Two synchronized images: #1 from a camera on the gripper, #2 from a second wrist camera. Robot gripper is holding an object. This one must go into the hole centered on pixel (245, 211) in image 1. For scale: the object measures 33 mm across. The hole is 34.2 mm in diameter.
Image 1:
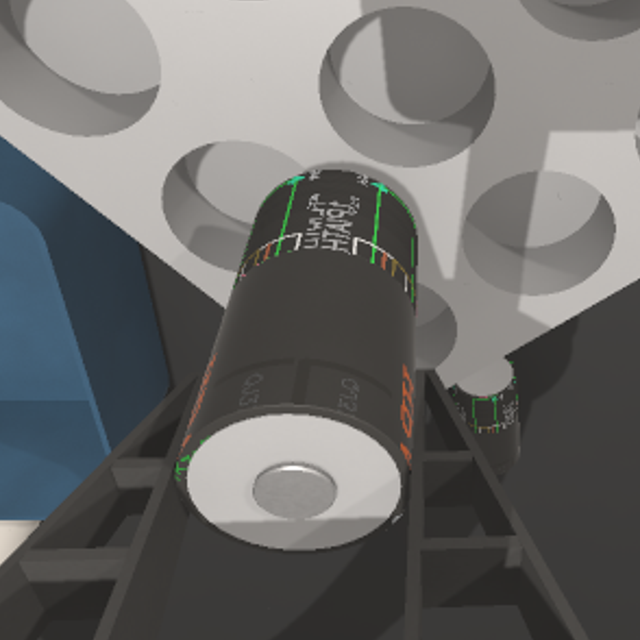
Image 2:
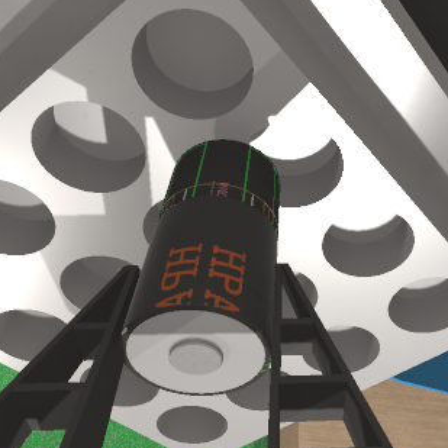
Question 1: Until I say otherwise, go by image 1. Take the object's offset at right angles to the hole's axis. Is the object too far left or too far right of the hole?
right
